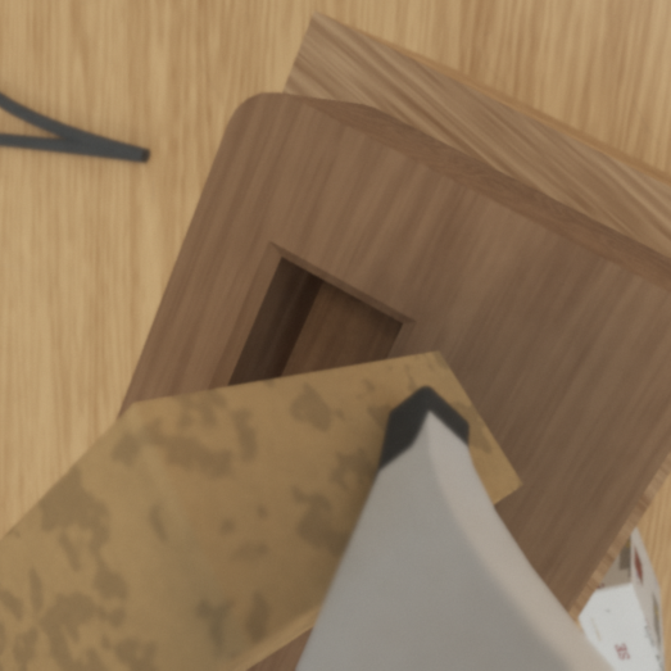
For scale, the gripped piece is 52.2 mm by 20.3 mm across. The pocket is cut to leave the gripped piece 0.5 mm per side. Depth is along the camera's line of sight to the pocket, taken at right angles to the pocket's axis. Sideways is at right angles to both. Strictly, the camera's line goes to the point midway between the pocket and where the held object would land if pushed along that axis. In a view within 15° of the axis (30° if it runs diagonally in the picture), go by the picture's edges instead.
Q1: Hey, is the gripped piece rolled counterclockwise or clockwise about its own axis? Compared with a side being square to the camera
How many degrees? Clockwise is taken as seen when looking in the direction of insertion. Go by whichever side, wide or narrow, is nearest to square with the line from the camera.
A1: counterclockwise, 10°
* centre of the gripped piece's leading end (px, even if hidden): (353, 510)
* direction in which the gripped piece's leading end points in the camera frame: [0.50, 0.00, 0.87]
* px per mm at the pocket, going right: 6.4

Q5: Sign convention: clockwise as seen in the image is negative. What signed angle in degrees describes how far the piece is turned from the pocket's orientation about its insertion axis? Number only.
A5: -23

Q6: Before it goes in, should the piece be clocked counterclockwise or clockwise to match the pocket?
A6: counterclockwise
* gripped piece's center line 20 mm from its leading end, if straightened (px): (293, 590)
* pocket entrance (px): (270, 438)
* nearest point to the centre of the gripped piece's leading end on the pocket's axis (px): (249, 456)

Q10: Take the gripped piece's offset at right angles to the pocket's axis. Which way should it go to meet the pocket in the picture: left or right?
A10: Left

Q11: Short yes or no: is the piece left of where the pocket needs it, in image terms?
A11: No
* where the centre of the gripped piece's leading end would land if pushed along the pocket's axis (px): (369, 490)
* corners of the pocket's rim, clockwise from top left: (275, 258), (399, 326), (266, 602), (159, 535)
